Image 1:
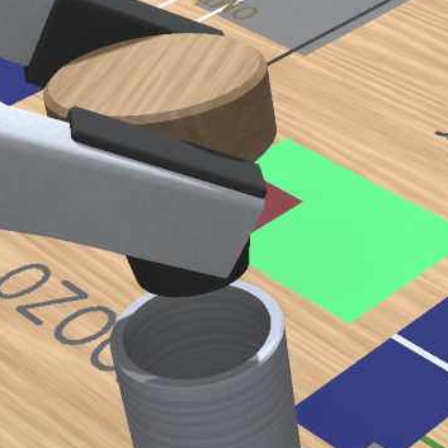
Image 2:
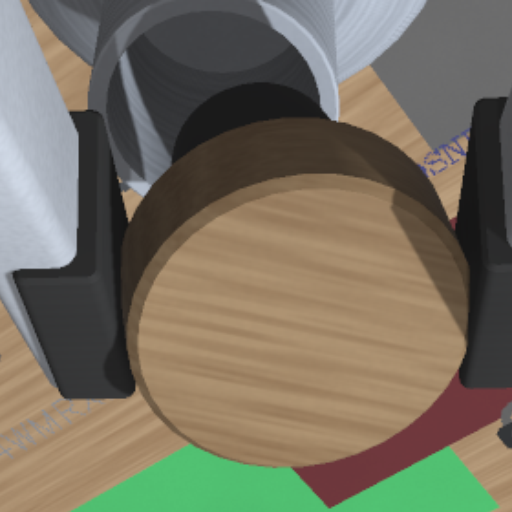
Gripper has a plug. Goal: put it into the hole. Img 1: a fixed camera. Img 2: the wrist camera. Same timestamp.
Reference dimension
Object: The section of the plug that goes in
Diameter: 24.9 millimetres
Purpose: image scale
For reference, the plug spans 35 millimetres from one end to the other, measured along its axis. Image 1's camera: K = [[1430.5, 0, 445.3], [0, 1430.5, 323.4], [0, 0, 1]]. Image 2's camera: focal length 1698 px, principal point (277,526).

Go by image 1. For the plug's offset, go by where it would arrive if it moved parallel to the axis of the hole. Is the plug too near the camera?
No
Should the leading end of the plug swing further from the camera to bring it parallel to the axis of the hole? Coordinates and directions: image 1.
Yes
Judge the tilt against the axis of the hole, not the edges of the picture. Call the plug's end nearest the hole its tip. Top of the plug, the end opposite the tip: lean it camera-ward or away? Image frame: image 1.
Camera-ward
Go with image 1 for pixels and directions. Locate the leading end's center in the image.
(192,267)
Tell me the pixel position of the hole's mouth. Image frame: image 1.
(197,329)
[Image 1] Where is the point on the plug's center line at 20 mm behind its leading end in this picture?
(172,160)
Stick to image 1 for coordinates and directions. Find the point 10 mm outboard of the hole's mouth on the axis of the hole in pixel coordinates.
(188,283)
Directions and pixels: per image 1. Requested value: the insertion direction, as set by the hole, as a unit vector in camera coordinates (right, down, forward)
[0.03, 0.76, 0.65]
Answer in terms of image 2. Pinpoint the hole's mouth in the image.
(213,112)
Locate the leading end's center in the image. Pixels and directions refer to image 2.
(255,160)
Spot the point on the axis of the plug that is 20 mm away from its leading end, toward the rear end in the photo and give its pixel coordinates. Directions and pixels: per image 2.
(281,253)
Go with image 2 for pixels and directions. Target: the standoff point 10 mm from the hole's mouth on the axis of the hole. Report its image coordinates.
(211,155)
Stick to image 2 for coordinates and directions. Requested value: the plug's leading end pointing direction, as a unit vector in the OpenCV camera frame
[-0.15, -0.65, 0.74]
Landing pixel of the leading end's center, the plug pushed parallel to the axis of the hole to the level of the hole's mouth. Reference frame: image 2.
(256,119)
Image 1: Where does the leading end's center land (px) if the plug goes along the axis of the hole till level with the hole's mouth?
(200,310)
